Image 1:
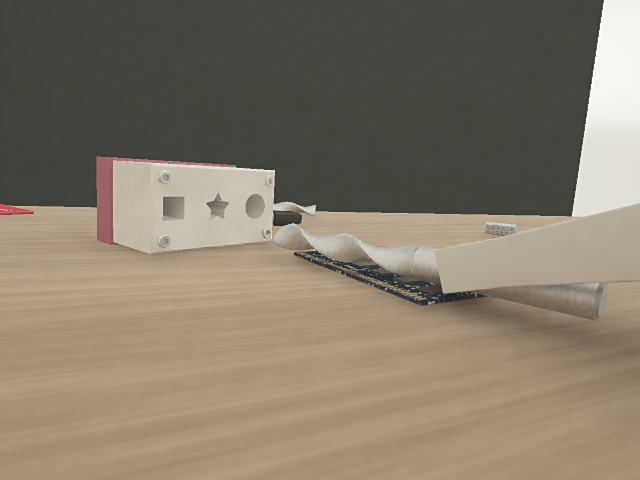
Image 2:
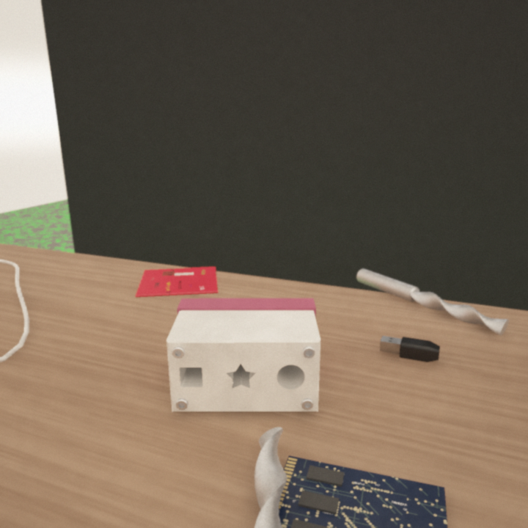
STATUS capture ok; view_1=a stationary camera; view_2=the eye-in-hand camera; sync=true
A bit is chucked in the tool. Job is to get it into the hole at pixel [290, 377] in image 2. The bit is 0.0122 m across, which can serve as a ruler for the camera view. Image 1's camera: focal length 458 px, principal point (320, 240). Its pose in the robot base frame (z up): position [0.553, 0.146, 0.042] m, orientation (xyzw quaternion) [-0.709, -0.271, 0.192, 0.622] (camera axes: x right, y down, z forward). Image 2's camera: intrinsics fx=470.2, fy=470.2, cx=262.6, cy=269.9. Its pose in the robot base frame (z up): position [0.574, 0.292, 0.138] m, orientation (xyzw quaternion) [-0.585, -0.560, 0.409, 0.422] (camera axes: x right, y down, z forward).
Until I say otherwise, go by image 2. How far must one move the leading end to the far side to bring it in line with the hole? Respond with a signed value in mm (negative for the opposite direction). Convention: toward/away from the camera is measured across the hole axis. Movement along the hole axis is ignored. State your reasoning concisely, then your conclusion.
Image 2: leading end at (270, 435), hole at (290, 377)
Image 1: leading end at (281, 234), hole at (255, 206)
Let g be the gap along the axis, d the offset away from image 2's camera, and s the offset to the right in image 2
s ≈ -10.2 mm
In image 2 it looks 23.1 mm out along the axis: 0.51 g + 0.86 d + 0.04 s = 23.1
In image 1 it looks 11.0 mm across the axis (down is positive): 0.98 d - 0.18 s = 11.0
Solving: g = 30.3 mm, d = 9.4 mm
So: -9.4
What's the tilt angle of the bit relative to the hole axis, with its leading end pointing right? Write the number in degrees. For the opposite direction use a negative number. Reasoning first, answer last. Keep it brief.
Leading end at (270, 435)
30 mm back along its center line: (270, 489)
If it were straight, that would be at (271, 489)
The difference has a component of 0.7 px left
At about 2.79 px/mm, that's 0.7 / 2.79 = 0.3 mm
Its rear end leans asin(0.3 / 30) = 1° that way, so its leading end points right
So: 1
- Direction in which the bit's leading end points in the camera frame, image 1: [-0.74, -0.15, 0.65]
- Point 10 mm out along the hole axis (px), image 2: (291, 388)
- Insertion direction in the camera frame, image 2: [0.01, -0.31, 0.95]
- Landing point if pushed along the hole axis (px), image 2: (270, 395)
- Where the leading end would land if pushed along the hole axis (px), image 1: (239, 226)
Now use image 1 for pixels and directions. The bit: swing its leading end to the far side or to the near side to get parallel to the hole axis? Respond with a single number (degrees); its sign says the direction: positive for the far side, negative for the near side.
0
